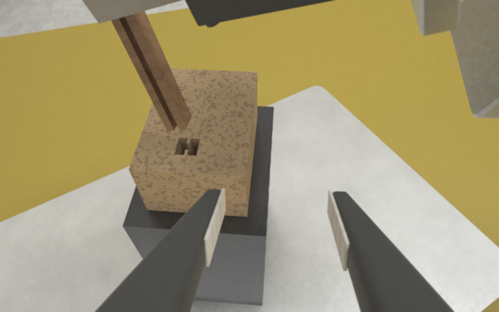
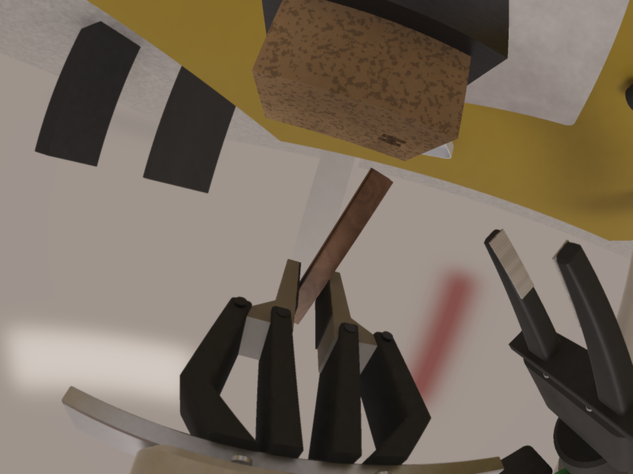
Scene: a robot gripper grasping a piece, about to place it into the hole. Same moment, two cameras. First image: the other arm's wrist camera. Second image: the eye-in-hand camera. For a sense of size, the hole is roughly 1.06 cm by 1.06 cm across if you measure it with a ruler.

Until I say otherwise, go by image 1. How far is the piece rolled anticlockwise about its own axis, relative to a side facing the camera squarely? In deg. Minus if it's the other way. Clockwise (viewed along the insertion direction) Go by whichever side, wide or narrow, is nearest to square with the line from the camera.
-30

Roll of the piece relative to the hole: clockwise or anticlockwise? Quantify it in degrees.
Clockwise, 2°
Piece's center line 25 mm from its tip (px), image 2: (351, 222)

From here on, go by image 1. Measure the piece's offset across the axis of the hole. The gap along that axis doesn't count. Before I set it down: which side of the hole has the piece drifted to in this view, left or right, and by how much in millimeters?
Left, 1.0 millimeters

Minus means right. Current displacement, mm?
1.0 mm
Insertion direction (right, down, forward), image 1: [0.01, 0.62, 0.78]

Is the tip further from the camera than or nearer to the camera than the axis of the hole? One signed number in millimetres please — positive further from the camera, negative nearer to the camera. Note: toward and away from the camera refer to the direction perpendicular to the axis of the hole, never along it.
0.4
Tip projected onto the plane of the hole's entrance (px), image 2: (390, 141)
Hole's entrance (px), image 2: (391, 140)
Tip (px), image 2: (382, 174)
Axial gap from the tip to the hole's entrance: 15.4 mm
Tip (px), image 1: (179, 124)

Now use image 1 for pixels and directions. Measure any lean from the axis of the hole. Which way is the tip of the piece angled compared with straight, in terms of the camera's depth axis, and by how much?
Toward the camera, 19°

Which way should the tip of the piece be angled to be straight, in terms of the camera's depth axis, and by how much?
Away from the camera, 19°
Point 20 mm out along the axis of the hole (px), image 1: (180, 117)
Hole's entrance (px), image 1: (187, 146)

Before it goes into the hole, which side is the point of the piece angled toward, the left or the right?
It's angled toward the right.

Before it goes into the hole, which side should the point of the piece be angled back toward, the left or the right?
It should be angled back toward the left.
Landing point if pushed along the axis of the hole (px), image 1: (185, 146)
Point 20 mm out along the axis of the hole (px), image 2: (380, 184)
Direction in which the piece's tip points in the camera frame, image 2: [0.50, -0.81, -0.32]
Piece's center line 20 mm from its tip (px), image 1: (161, 84)
